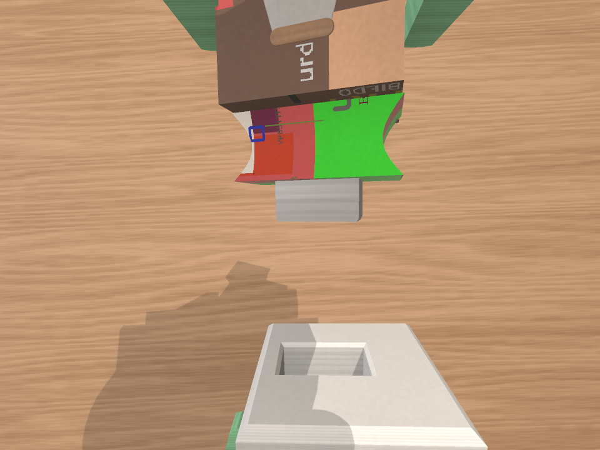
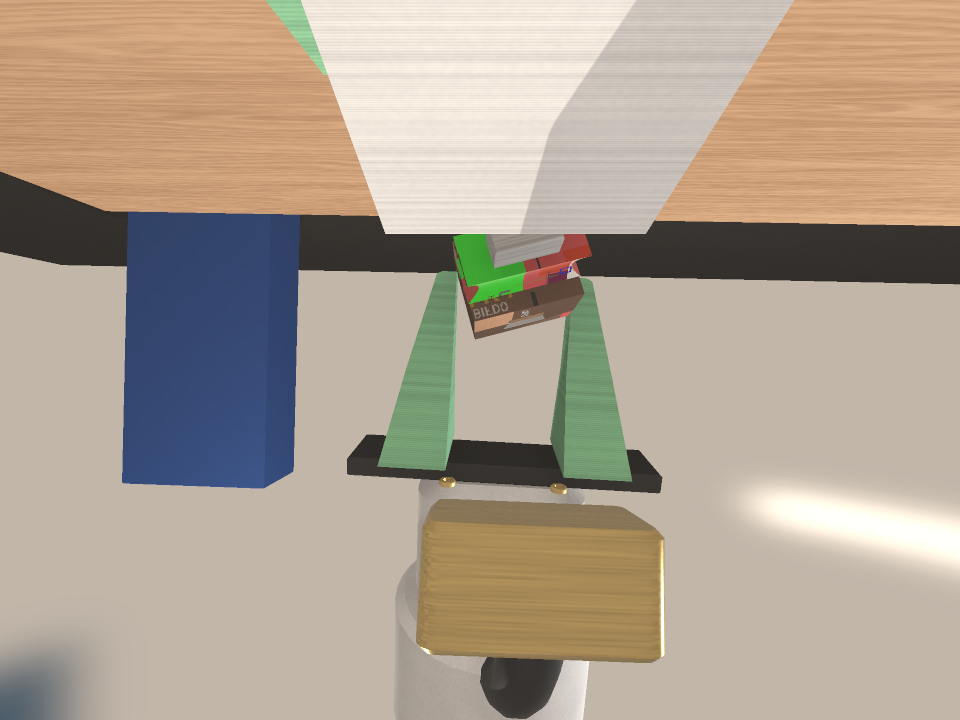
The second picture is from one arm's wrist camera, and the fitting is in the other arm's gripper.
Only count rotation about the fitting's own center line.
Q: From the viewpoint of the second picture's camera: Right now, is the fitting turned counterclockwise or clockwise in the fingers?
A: counterclockwise

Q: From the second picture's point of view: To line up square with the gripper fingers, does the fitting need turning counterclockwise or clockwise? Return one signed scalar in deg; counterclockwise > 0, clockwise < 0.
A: -18
